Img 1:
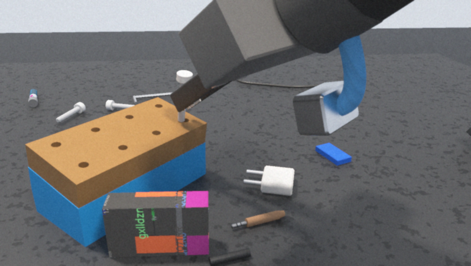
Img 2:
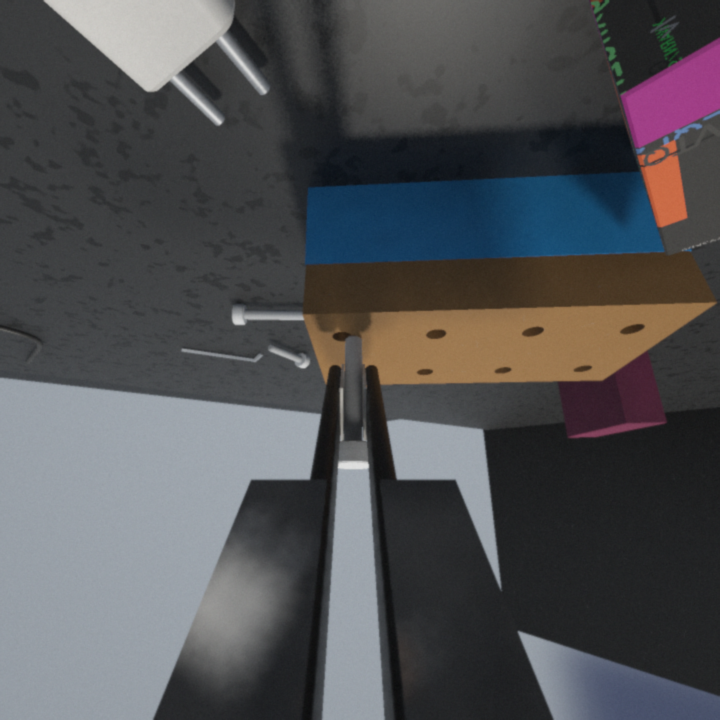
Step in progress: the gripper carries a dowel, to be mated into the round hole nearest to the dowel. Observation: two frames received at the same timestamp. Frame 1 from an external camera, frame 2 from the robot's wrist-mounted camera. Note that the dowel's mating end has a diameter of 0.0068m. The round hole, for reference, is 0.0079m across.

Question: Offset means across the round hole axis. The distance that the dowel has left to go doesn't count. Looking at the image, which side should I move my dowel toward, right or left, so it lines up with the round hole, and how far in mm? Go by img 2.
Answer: Left, 4.7 mm

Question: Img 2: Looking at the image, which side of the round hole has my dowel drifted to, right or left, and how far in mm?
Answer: Right, 4.7 mm
